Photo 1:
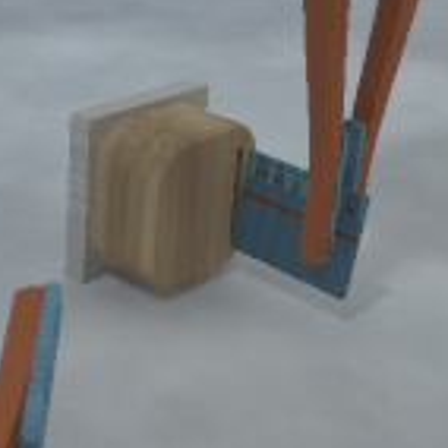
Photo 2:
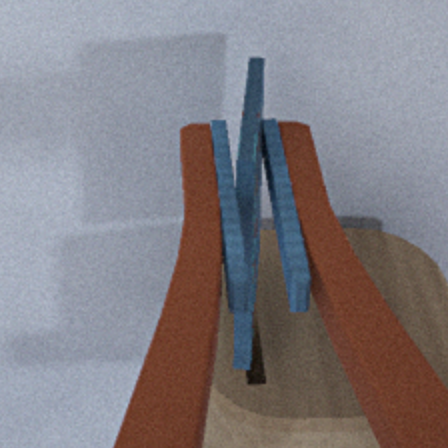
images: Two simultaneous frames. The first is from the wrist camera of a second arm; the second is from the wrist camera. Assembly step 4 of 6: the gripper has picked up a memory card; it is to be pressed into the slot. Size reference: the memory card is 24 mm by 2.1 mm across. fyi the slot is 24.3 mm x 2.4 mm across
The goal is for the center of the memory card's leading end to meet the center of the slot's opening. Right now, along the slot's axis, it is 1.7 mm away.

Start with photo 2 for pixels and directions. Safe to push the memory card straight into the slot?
No. Twist the memory card 9° counterclockwise, as seen from its back end. Then push it straight in.
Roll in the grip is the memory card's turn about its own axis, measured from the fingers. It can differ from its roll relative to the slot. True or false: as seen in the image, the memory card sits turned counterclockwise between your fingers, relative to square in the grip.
False
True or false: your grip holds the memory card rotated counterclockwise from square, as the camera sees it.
False
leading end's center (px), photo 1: [242, 198]
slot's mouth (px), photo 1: [236, 195]
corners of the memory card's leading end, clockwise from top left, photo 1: [249, 150], [255, 149], [234, 244], [229, 246]
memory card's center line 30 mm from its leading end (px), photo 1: [348, 245]
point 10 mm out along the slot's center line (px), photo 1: [270, 209]
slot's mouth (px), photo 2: [247, 314]
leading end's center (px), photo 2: [247, 304]
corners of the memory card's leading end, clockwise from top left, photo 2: [245, 246], [259, 247], [249, 371], [233, 369]
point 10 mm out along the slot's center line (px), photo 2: [249, 257]
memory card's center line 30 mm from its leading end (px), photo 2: [251, 117]
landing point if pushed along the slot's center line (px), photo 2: [247, 313]
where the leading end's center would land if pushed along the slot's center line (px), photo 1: [236, 196]
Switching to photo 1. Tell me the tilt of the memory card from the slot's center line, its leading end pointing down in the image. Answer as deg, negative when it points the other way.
-2
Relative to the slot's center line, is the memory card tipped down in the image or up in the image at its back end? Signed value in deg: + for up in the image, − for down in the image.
-2
